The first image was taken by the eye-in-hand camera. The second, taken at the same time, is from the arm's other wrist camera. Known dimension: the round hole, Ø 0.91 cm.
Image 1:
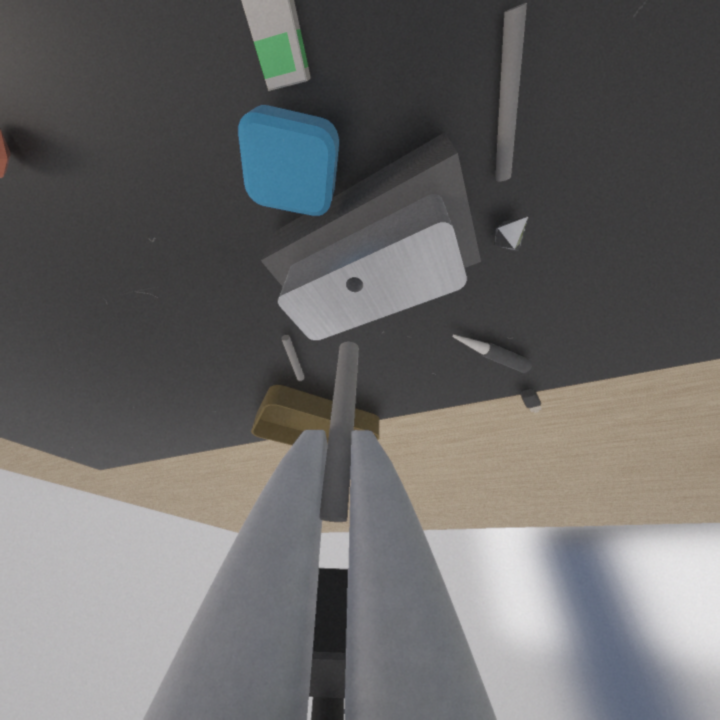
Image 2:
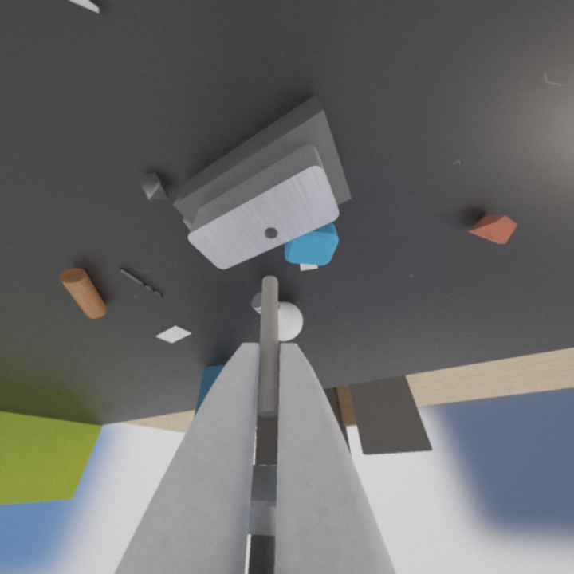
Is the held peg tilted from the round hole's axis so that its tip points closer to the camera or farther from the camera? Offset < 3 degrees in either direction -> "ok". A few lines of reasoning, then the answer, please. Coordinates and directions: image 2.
Tip at [270, 281]
50 mm back along its center line: [268, 375]
If it were straight, that would be at [268, 377]
The difference has a component of 1.3 px closer to the camera
At about 0.9 px/mm, that's 1.3 / 0.9 = 1.4 mm
Its tail end leans asin(1.4 / 50) = 2° that way, so its tip points farther from the camera
Answer: ok
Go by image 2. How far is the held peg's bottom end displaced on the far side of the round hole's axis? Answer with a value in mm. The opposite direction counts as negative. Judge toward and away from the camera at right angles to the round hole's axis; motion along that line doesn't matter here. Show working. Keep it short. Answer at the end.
Image 2: tip at [270, 281], round hole at [271, 233]
Image 1: tip at [349, 348], round hole at [354, 284]
Let g be the gap along the axis, d the offset away from image 2's camera, and s the offset to the right in image 2
s ≈ -0.3 mm
In image 2 it looks 24.5 mm out along the axis: 0.59 g + 0.81 d = 24.5
In image 1 it looks 25.3 mm out along the axis: 0.57 g - 0.82 d + 0.03 s = 25.3
Solving: g = 42.9 mm, d = -1.0 mm
Answer: -1.0
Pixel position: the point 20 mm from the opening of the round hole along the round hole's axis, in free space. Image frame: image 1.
[352, 310]
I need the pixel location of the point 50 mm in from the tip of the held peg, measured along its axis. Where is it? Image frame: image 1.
[337, 471]
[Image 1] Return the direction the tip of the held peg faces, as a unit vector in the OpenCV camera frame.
[0.06, -0.78, 0.62]
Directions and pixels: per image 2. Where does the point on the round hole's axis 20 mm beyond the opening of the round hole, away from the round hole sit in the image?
[270, 253]
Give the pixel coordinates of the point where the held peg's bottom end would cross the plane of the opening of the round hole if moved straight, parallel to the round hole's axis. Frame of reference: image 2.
[270, 231]
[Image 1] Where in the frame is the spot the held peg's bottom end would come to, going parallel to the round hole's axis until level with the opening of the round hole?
[355, 286]
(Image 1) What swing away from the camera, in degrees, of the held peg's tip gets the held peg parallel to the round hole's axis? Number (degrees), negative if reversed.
2
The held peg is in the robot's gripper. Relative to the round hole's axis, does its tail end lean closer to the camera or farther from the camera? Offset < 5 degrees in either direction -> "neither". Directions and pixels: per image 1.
neither
